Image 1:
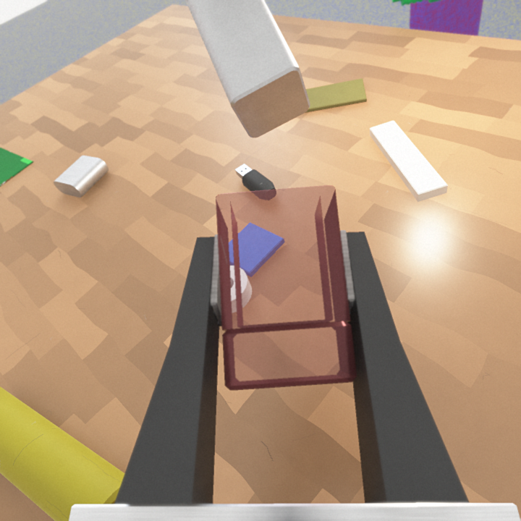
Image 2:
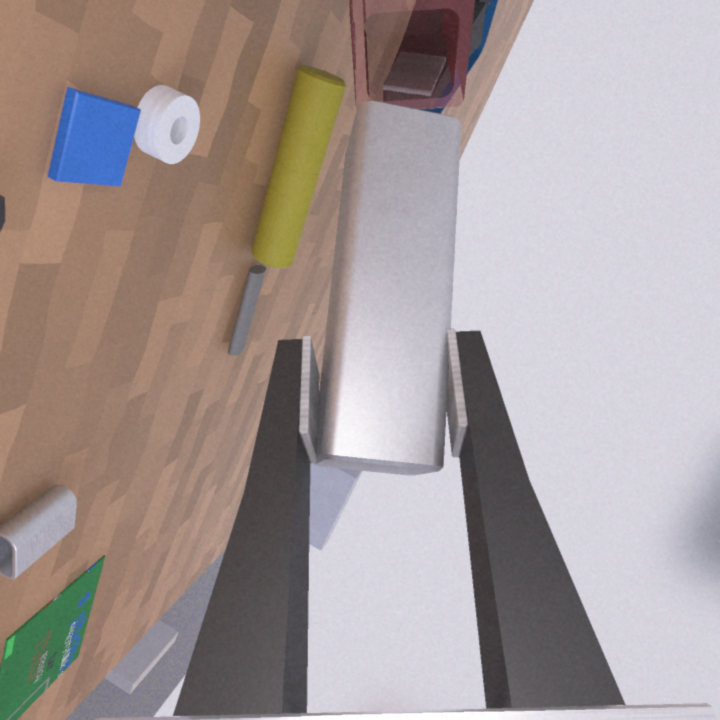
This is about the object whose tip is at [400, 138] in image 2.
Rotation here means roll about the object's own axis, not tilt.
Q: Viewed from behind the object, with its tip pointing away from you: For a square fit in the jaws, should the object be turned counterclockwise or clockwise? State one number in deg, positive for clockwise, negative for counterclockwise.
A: -13
